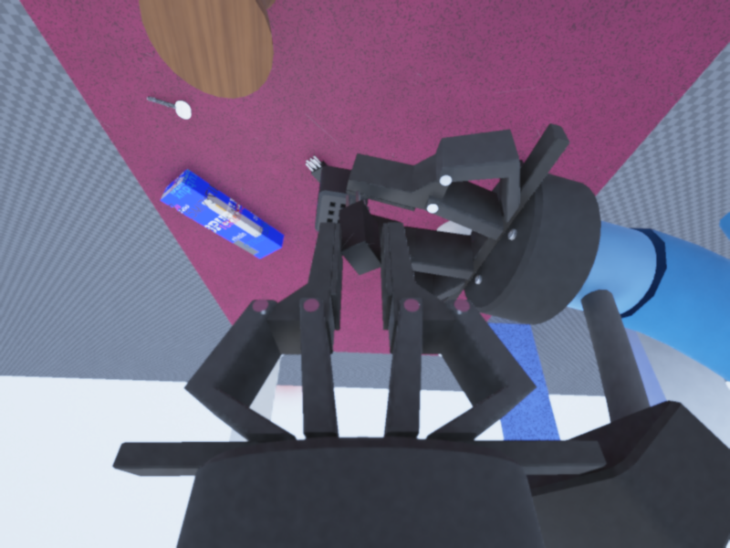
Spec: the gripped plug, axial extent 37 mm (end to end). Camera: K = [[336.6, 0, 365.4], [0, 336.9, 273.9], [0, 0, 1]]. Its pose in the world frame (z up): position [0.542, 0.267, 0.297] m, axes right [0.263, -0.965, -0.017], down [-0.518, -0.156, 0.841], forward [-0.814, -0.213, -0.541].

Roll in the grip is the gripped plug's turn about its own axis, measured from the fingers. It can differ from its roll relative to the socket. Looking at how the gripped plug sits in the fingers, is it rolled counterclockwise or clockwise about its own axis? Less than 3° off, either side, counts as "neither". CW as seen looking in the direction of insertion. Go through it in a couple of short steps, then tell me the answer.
Across its tip, its midline runs from (351, 205) to (364, 199)
Square in the fingers, that would run from (350, 202) to (365, 202)
So it's rolled about 27° counterclockwise
=> counterclockwise
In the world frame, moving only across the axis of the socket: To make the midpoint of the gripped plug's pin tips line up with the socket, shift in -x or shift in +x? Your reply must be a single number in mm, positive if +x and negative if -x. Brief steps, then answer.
Move right ≈ -10.1 mm, along [0.21, -0.98, -0.04]
Move away from the camera ≈ 8.1 mm, along [-0.97, -0.21, 0.12]
x: -10.1 × 0.21 + 8.1 × -0.97 = -10.0 mm
=> -10.0
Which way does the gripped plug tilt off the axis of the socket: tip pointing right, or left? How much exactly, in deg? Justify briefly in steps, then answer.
Tip at (357, 202)
30 mm back along its center line: (361, 247)
If it were straight, that would be at (358, 248)
The difference has a component of 2.3 px right
At about 2.46 px/mm, that's 2.3 / 2.46 = 0.9 mm
Its tail end leans asin(0.9 / 30) = 2° that way, so its tip points left
=> left, 2°
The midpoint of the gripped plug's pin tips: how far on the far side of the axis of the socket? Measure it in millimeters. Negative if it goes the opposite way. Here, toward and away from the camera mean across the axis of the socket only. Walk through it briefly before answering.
Tip at (357, 202), socket at (336, 213)
Gap along the axis ≈ 1.0 mm
Pushed straight in, it lands at (357, 200)
Its miss has a component of 13.4 px toward the camera
Scale that way ≈ 1.67 px/mm
Offset = 13.4 / 1.67 = 8.0 mm
=> -8.0
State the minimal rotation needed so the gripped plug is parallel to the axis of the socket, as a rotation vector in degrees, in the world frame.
[-1, -2, 0]
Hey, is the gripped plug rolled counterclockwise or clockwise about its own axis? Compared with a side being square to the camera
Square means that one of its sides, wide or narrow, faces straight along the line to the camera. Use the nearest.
counterclockwise
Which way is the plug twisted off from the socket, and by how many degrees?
Counterclockwise, 39°
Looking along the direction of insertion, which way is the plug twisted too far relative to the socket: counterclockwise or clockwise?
counterclockwise
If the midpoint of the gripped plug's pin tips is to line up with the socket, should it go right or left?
left
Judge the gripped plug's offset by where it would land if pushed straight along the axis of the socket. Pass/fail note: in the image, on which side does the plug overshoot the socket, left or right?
Right
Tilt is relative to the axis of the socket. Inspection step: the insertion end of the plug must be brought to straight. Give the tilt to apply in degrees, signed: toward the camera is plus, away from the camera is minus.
2°
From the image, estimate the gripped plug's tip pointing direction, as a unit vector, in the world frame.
[-0.16, 0.03, -0.99]
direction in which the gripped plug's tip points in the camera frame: [-0.06, -0.75, 0.66]
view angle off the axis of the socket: 40°
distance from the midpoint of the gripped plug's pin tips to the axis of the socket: 12.9 mm
